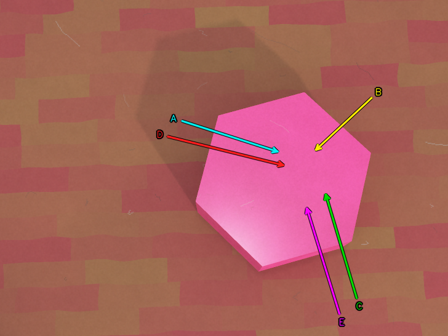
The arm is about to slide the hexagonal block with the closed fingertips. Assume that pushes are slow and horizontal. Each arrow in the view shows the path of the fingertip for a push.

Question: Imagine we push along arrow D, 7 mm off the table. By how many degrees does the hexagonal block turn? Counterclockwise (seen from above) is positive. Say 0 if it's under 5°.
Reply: -43
